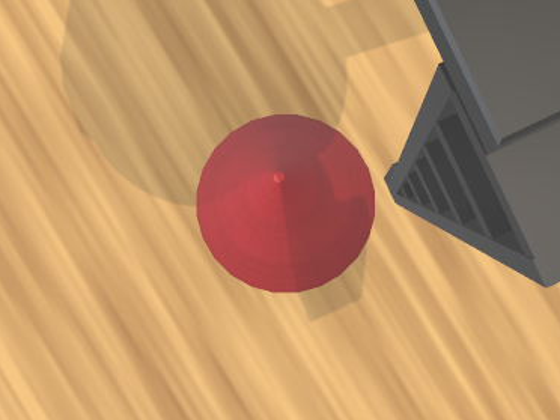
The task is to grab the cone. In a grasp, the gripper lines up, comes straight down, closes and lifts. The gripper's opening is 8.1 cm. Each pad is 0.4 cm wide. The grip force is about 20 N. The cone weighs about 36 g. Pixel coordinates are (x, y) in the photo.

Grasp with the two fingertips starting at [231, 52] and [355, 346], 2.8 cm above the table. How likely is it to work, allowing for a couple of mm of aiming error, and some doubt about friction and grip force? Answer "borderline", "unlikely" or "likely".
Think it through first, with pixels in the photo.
Way in: clear.
The fingers overlap it by 2.8 cm from their tips.
Width at the pads: 2.5 cm
Once gripped, the pads press on it about 25° from head-on.
Weight: about 36 g
Center of mass: [284, 197], 0.2 cm horizontally from the middle of where it's gripped
The pads can hold that.
Answer: likely
